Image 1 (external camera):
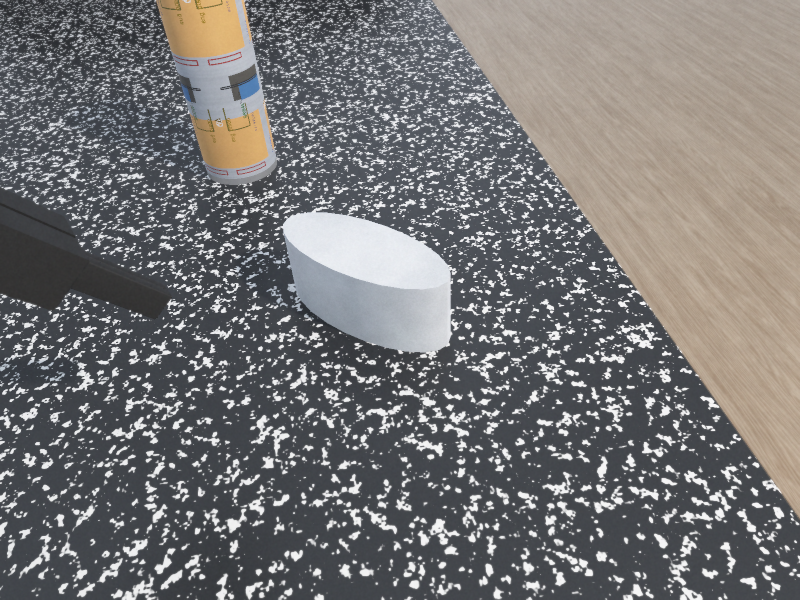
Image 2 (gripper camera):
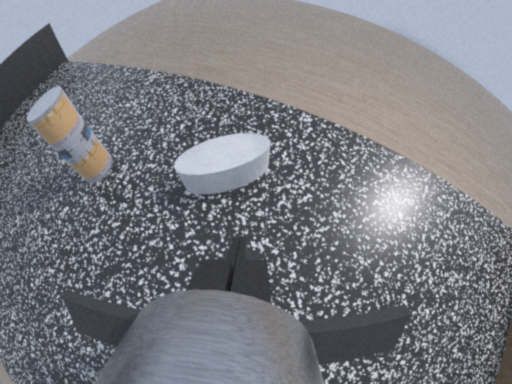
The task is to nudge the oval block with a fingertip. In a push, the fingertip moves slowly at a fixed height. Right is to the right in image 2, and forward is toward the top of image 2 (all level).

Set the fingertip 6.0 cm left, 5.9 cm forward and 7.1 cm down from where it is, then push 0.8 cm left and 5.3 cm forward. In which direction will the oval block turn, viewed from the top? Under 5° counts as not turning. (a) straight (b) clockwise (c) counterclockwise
b
